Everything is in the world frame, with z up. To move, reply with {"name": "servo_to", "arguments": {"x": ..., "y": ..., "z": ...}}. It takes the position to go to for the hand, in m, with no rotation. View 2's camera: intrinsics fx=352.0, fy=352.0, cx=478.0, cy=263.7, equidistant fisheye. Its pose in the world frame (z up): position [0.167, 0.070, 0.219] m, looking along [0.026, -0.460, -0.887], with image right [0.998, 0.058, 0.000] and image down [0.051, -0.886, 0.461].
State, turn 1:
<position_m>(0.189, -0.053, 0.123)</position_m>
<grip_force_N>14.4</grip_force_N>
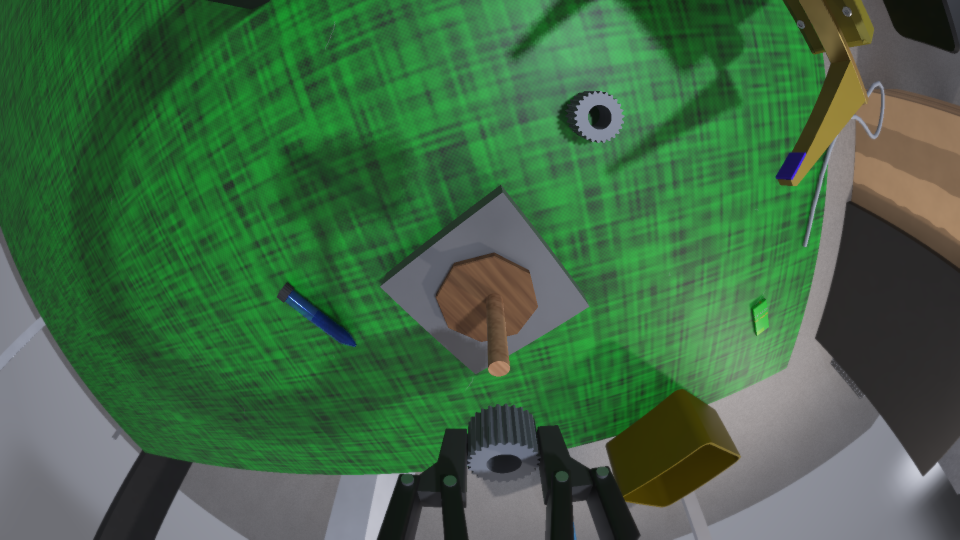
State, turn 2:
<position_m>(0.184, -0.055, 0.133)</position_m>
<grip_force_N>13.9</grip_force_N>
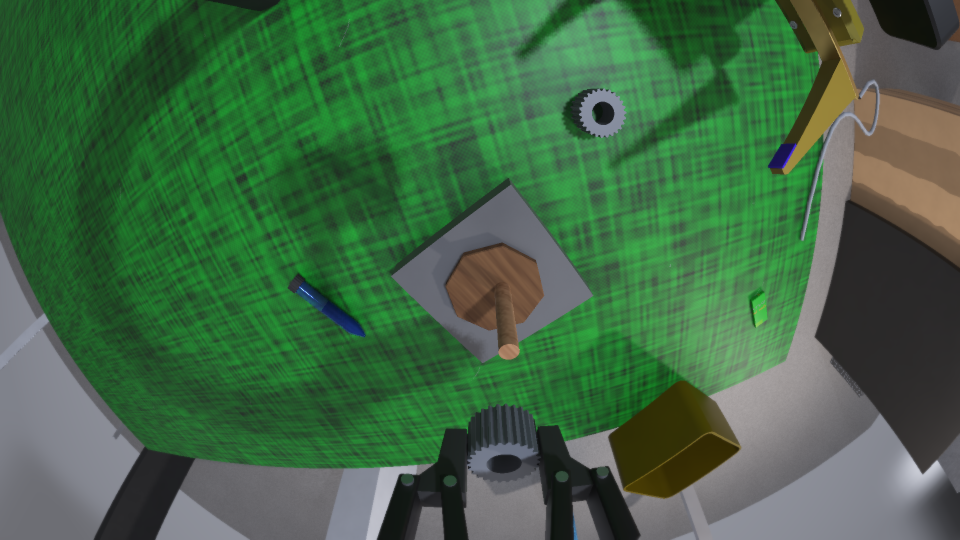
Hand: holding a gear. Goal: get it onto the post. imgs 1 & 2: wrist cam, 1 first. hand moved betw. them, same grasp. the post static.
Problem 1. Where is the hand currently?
(0.184, -0.055, 0.133)

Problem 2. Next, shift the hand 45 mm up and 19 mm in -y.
{"name": "servo_to", "arguments": {"x": 0.184, "y": -0.074, "z": 0.178}}

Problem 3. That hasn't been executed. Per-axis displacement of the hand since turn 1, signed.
(-0.005, -0.002, 0.010)

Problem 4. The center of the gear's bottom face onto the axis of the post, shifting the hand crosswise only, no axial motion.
{"name": "servo_to", "arguments": {"x": 0.189, "y": -0.047, "z": 0.133}}
